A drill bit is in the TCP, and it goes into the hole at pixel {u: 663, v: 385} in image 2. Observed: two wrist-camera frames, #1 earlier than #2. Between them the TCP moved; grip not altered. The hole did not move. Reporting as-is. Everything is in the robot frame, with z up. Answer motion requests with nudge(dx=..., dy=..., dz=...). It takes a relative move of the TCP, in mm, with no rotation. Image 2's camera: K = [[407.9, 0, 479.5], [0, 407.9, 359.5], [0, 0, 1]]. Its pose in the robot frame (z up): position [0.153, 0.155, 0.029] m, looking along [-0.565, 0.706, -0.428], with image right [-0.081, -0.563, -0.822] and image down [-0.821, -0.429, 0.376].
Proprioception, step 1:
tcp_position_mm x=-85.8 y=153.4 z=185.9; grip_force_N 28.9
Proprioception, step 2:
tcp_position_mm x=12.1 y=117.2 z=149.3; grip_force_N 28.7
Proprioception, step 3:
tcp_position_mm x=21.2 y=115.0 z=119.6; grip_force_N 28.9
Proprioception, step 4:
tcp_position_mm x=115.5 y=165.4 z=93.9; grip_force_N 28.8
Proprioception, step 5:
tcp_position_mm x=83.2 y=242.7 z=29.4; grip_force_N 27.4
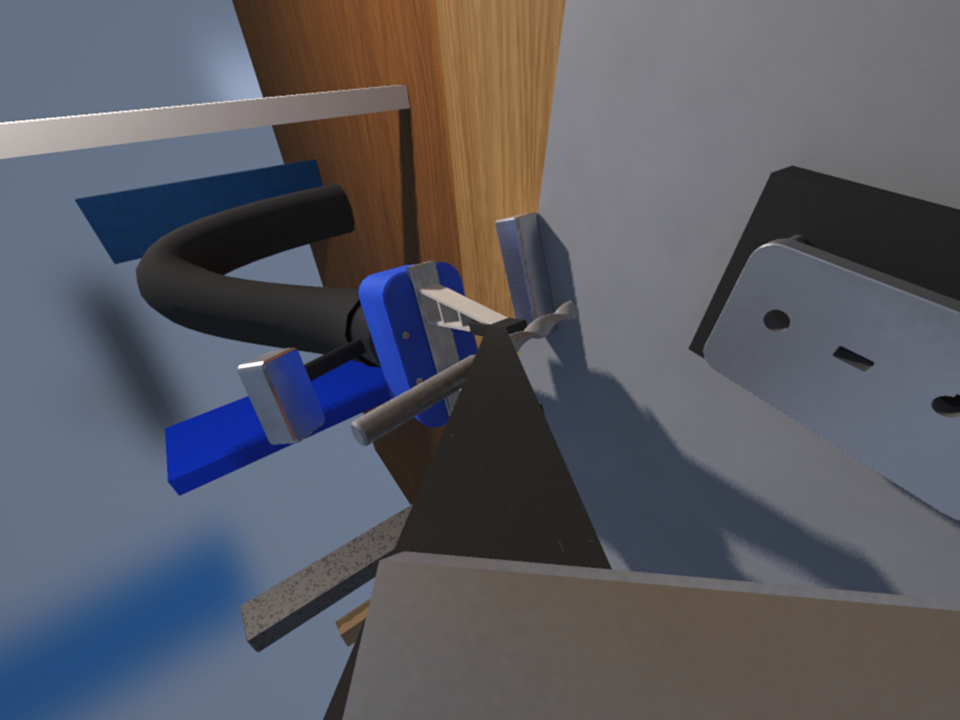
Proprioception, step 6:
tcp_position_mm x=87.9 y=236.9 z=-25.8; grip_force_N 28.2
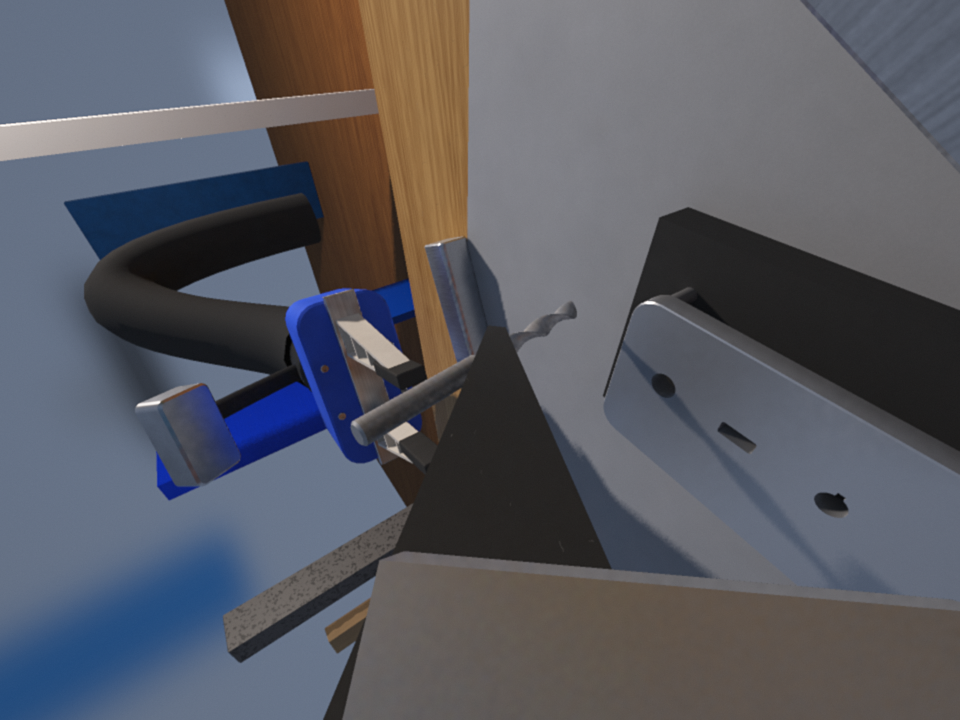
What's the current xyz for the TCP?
x=87.9 y=236.9 z=-25.8

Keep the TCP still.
nudge(dx=0.0, dy=0.0, dz=0.0)

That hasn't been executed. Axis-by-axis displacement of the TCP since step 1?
x=173.7 y=83.5 z=-211.7
